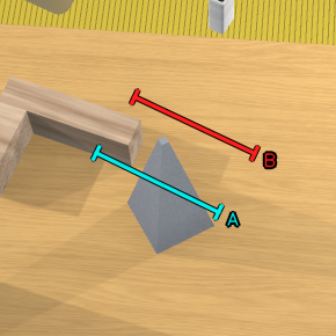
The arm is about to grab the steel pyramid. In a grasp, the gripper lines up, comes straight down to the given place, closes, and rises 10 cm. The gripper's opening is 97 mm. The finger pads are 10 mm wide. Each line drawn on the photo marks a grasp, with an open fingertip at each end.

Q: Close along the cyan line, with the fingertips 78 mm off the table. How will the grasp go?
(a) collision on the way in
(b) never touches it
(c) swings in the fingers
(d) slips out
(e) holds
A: d
